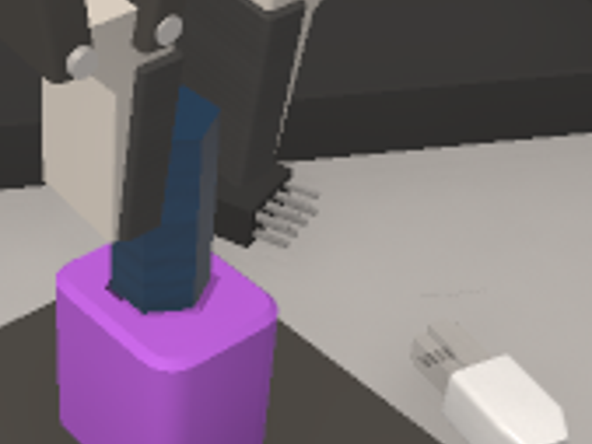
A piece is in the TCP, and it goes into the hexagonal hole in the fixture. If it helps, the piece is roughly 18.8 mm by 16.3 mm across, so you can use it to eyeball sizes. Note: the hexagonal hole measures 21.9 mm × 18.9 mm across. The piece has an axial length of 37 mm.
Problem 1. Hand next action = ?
It's lined up and straight, so guide it straight in.

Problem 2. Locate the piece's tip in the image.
[160, 283]

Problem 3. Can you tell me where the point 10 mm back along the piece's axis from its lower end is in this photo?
[162, 241]

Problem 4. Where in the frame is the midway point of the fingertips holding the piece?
[159, 171]

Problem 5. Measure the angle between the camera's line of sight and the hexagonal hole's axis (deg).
50

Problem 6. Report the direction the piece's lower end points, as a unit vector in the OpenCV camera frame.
[0.01, 0.74, 0.68]

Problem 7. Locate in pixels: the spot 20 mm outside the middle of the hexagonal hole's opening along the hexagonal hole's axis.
[165, 196]

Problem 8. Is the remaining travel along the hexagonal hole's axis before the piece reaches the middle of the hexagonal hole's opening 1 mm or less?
Yes

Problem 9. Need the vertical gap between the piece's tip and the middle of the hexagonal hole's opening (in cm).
0.02

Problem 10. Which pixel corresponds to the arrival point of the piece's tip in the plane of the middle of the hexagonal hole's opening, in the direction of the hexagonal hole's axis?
[160, 284]

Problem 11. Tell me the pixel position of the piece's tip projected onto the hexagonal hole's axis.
[162, 282]

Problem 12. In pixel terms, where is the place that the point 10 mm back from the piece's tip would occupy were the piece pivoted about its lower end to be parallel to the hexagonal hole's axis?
[162, 241]
